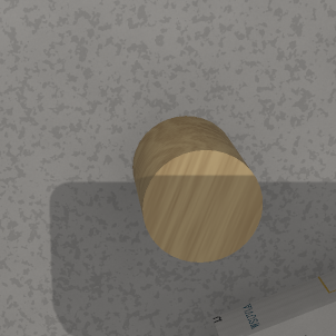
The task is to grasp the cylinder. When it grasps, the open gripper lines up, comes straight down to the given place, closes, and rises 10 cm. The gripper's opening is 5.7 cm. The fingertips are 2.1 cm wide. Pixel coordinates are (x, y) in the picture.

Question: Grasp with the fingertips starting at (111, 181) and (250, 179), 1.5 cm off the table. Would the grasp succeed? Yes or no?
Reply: Yes
